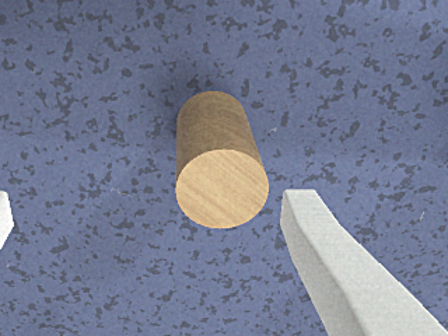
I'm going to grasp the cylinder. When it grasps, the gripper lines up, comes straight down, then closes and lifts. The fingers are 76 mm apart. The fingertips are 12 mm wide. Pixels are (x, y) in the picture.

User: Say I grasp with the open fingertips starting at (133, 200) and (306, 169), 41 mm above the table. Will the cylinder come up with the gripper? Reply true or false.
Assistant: true
